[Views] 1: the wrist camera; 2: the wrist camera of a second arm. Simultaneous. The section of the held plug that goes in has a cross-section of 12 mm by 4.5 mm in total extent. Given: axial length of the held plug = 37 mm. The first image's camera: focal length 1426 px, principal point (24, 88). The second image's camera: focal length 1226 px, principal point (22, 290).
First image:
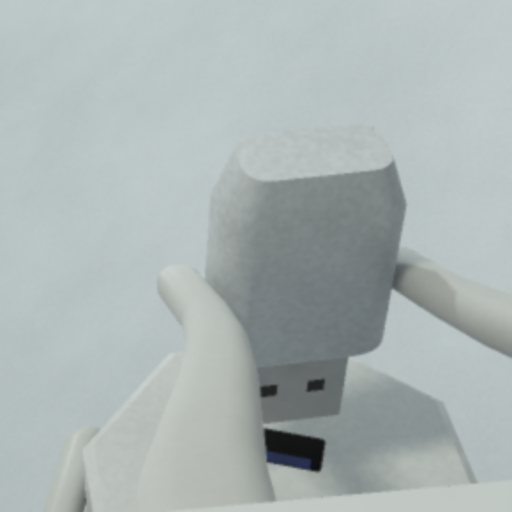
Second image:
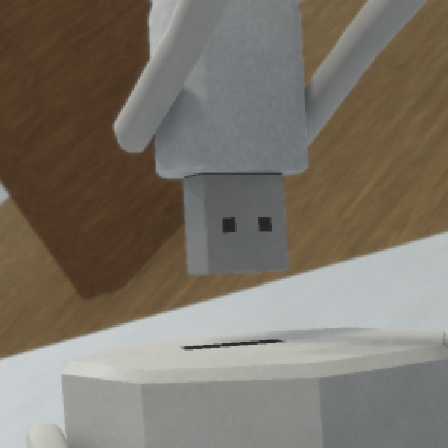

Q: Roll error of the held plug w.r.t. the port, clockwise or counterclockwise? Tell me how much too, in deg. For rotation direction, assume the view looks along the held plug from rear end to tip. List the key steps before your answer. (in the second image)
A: Across its tip, its midline runs from (197, 274) to (277, 271)
Matched to the port, that would run from (189, 275) to (287, 270)
So it's rolled about 24° counterclockwise
So: Counterclockwise, 24°
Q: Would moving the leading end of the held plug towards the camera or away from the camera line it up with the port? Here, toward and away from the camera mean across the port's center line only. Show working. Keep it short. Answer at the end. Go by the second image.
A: The second image: tip at (238, 273), port at (232, 344)
The first image: tip at (282, 406), port at (270, 445)
Let g be the gap along the axis, d the offset away from the second image's camera, and s the offset to the right in the second image
s ≈ 1.3 mm
In the second image it looks 8.6 mm out along the axis: 1.0 g + 0.09 d = 8.6
In the first image it looks 4.4 mm out along the axis: 0.61 g + 0.76 d - 0.25 s = 4.4
Solving: g = 8.7 mm, d = -0.7 mm
So: Away
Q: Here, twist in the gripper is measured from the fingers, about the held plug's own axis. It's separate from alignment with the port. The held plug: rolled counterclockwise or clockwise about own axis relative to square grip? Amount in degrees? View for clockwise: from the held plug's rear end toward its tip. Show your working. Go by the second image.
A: Across its tip, its midline runs from (197, 274) to (277, 271)
Square in the fingers, that would run from (196, 274) to (279, 271)
So it's rolled about 2° counterclockwise
So: Counterclockwise, 2°
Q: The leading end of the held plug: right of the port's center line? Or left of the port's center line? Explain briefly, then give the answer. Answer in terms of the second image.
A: Tip at (238, 273), port at (232, 344)
Gap along the axis ≈ 8.7 mm
Pushed straight in, it lands at (243, 344)
Its miss has a component of 11.1 px right
Scale that way ≈ 8.32 px/mm
Offset = 11.1 / 8.32 = 1.3 mm
So: Right
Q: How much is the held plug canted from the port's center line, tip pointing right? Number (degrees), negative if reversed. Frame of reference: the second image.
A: -1
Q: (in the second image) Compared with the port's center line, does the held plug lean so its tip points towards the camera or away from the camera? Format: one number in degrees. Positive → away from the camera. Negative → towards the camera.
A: -3
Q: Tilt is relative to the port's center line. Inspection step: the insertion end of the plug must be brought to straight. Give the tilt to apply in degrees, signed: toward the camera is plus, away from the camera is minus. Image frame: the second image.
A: -3°
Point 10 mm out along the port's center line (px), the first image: (273, 390)
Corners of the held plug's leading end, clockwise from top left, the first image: (225, 397), (328, 385), (340, 416), (235, 429)
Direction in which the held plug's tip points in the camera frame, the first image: [0.03, 0.80, 0.60]
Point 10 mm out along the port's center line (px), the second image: (226, 263)
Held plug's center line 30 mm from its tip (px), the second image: (225, 26)
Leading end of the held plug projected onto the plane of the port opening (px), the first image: (278, 454)
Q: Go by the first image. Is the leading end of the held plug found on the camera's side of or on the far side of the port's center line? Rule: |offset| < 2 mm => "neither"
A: neither
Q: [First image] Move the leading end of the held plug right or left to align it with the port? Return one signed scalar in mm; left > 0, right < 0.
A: 1.0
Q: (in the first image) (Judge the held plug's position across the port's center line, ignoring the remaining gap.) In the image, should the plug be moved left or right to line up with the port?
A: Left
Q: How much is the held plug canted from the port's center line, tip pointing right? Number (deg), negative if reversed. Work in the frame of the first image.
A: -2
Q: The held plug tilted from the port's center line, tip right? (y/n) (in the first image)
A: No
